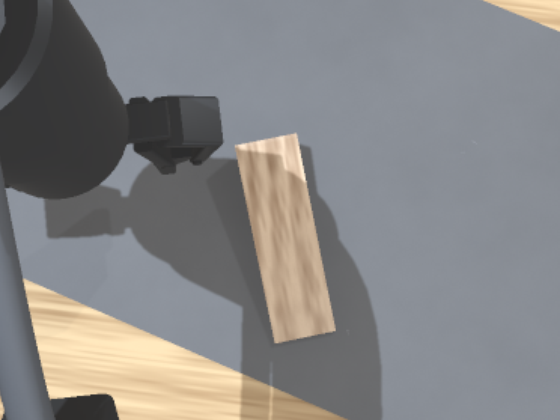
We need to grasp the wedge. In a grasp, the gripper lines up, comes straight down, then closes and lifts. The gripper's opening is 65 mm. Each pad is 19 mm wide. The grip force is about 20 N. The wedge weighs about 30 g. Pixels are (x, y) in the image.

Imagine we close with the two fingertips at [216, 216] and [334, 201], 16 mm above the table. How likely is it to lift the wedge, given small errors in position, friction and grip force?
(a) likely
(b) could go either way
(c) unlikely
b
